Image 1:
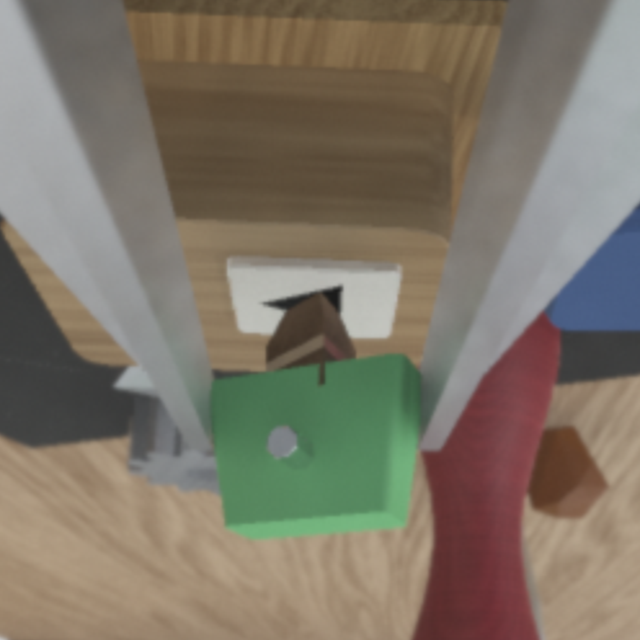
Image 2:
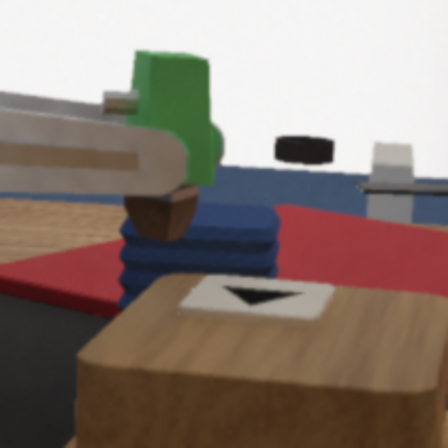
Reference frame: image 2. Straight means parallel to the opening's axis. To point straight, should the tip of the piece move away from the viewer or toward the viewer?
away
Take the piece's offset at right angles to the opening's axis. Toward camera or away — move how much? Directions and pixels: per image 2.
4.0 mm toward the camera.
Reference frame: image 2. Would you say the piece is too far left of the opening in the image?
Yes
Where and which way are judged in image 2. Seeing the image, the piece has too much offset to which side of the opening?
The left
